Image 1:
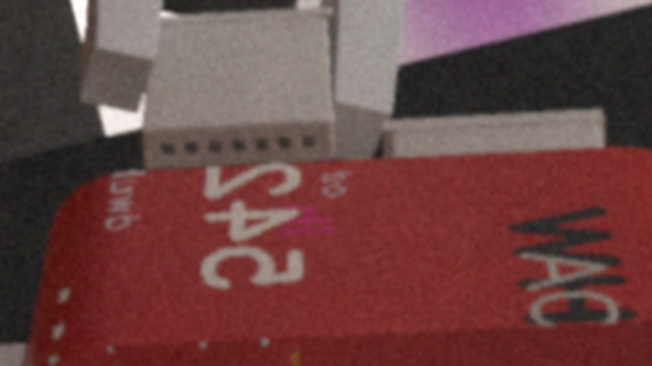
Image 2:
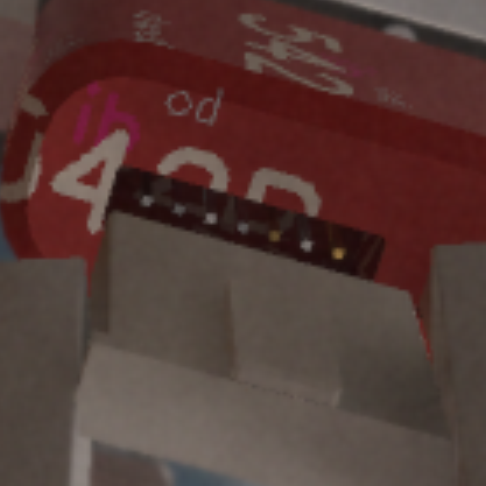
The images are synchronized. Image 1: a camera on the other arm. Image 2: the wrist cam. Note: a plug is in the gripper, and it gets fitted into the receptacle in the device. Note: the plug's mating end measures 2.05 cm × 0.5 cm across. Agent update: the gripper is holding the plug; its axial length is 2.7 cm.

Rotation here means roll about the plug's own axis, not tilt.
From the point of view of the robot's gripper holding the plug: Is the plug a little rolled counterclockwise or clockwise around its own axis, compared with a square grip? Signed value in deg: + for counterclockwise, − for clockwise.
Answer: -19

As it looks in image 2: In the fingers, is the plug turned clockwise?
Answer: yes

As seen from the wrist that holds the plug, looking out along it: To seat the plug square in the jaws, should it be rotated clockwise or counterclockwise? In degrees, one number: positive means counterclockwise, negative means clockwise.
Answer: 19
